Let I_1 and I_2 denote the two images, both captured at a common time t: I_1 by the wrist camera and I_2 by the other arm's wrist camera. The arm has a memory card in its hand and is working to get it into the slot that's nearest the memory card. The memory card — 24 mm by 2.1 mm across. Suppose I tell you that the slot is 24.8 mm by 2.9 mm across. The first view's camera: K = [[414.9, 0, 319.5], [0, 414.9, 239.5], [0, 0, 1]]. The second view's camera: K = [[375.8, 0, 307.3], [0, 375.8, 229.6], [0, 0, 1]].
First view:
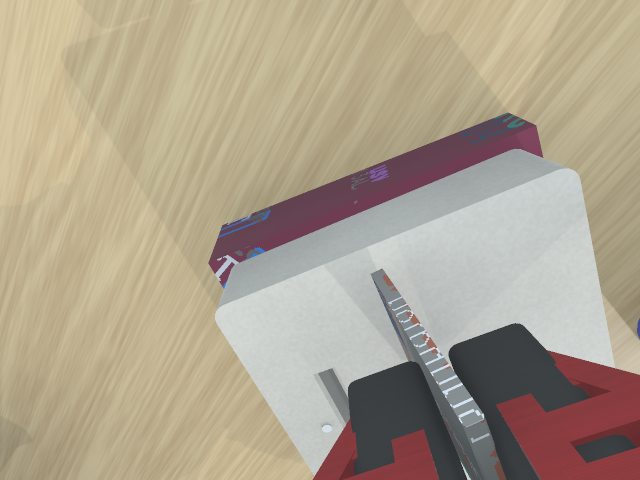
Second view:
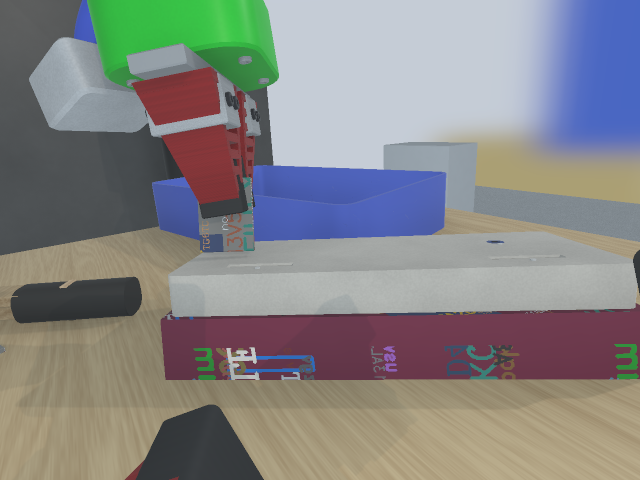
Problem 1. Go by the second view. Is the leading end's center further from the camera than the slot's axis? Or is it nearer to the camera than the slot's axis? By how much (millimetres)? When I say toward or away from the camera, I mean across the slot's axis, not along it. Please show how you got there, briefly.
The second view: leading end at (227, 251), slot at (260, 264)
The first view: leading end at (400, 328), slot at (350, 418)
Let g be the gap along the axis, d the offset away from the second view's camera, and s the offset to the right in the second view
s ≈ -12.8 mm
In the second view it looks 7.1 mm out along the axis: 0.97 g + 0.24 d + 0.01 s = 7.1
In the first view it looks 10.4 mm across the axis (right is positive): 0.85 d + 0.53 s = 10.4
Solving: g = 2.4 mm, d = 20.2 mm
=> 20.2 mm further
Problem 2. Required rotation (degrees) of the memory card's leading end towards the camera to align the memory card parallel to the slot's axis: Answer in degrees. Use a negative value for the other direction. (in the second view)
-7
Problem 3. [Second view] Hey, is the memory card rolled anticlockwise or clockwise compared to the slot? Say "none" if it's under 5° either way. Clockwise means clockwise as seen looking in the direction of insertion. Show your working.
Across its leading end, its midline runs from (201, 252) to (254, 250)
Matched to the slot, that would run from (201, 252) to (254, 250)
So it's rolled about 0°
=> none
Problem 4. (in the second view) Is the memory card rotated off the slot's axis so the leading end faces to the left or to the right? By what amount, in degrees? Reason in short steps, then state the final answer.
Leading end at (227, 251)
10 mm back along its center line: (226, 228)
If it were straight, that would be at (225, 229)
The difference has a component of 0.8 px to the right
At about 2.33 px/mm, that's 0.8 / 2.33 = 0.3 mm
Its tail end leans asin(0.3 / 10) = 2° that way, so its leading end points to the left
=> 2° left
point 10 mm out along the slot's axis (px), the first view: (355, 464)
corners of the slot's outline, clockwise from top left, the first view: (318, 375), (332, 370), (378, 457), (365, 461)
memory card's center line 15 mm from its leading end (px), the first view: (436, 387)
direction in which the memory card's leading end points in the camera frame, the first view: [-0.14, -0.34, 0.93]
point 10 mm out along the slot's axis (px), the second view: (258, 240)
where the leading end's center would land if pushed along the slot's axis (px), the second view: (228, 256)
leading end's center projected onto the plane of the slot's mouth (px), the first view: (397, 320)
